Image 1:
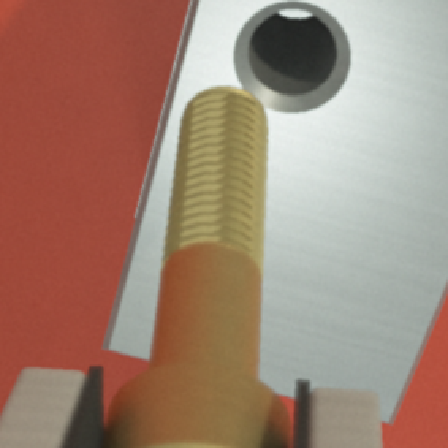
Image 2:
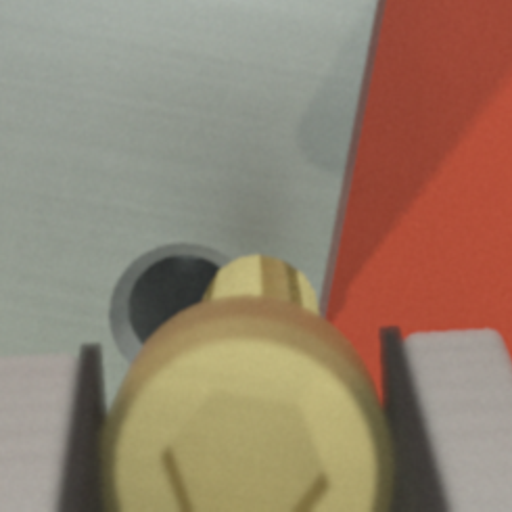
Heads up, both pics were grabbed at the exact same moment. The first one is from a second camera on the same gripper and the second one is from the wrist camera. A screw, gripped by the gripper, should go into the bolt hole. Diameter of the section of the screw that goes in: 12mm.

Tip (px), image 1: (225, 120)
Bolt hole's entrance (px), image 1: (291, 58)
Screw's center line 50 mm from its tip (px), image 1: (201, 396)
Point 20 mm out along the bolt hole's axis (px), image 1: (287, 112)
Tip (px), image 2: (260, 311)
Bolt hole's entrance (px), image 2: (184, 315)
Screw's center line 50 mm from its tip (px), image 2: (250, 417)
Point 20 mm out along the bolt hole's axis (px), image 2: (179, 388)
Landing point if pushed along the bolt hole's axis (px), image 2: (257, 271)
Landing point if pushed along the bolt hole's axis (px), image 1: (231, 86)

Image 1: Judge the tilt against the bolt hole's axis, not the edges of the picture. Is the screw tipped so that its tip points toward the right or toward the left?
Its tip points toward the left.

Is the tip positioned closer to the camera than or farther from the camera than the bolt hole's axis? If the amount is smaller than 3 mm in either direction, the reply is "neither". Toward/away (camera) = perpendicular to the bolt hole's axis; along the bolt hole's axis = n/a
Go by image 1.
Farther

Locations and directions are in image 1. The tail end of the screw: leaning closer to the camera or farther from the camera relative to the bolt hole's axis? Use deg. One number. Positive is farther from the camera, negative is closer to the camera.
12

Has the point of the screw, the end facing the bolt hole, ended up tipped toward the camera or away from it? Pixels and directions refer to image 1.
Toward the camera

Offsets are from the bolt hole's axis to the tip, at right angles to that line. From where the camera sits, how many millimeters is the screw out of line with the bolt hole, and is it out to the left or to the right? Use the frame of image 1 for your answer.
7.9 mm, to the left

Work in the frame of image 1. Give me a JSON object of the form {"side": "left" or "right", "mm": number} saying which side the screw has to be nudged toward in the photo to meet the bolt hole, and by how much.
{"side": "right", "mm": 7.9}

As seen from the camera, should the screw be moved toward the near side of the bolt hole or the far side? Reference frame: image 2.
far

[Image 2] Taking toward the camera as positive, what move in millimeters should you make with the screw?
-5.1 mm
